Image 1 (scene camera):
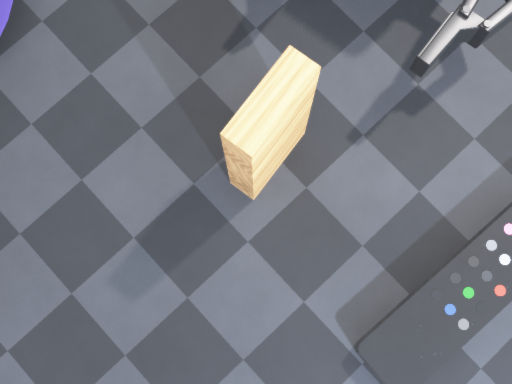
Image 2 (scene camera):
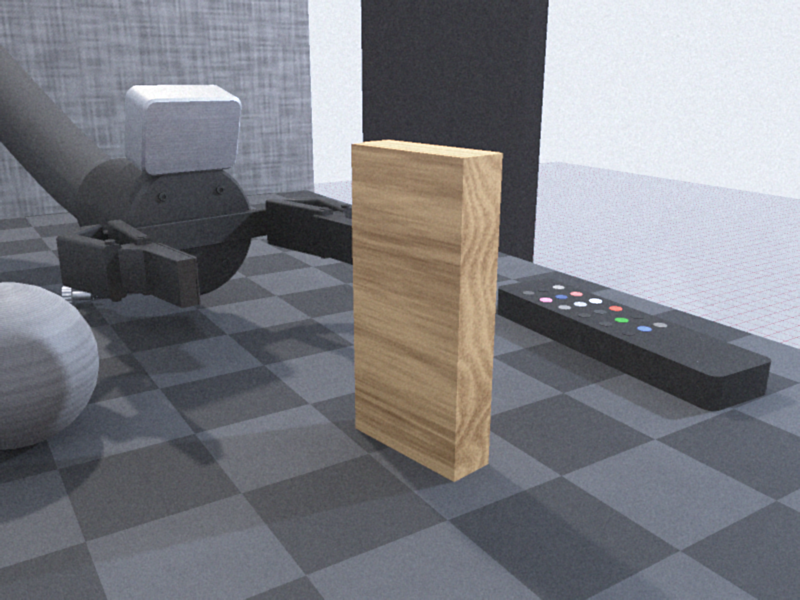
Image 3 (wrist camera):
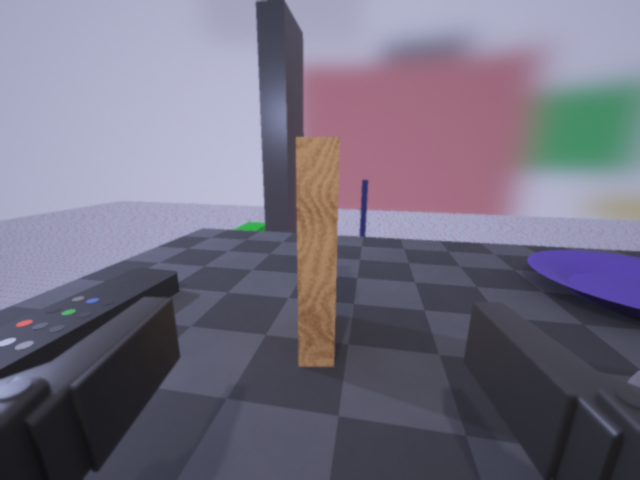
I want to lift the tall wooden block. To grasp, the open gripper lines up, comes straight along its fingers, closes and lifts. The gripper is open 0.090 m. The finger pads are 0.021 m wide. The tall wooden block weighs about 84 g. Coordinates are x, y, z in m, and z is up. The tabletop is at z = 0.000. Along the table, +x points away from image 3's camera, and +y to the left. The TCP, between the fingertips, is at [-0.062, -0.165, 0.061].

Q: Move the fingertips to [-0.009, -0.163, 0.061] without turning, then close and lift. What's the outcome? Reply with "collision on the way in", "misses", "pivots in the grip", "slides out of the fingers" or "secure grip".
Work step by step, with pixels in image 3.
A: Open fingertips: [224, 265] and [410, 268]
Their height above the table: 0.061 m
Way in: clear.
Between the pads: nothing. They close 0.005 m short of it.
Answer: misses

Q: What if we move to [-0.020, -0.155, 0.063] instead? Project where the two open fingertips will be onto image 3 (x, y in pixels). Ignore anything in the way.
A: [198, 271] and [400, 274]

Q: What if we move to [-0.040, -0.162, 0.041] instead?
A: [199, 341] and [425, 344]
